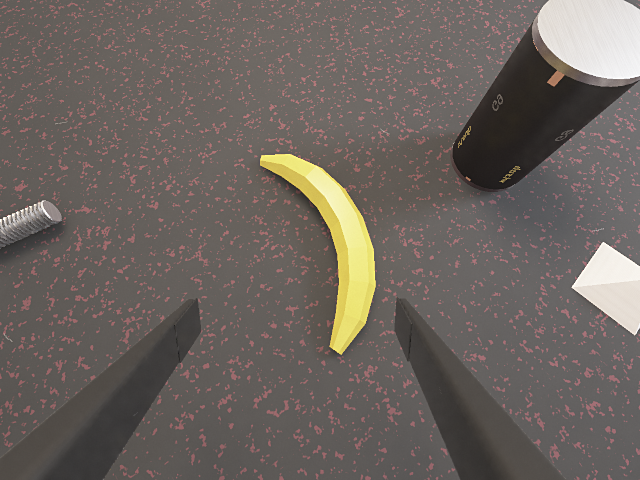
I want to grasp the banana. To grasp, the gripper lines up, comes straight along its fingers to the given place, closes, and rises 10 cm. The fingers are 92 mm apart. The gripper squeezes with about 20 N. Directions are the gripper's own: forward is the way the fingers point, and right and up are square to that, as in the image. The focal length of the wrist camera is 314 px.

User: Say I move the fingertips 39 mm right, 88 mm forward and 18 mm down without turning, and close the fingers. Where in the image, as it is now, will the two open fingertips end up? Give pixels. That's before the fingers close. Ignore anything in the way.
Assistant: [296, 278] and [417, 277]

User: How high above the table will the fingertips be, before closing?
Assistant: 12 mm

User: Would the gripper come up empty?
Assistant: No.

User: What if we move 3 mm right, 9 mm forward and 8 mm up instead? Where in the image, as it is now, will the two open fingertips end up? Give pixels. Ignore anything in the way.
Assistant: [210, 291] and [398, 290]

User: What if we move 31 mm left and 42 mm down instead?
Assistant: [147, 389] and [329, 388]
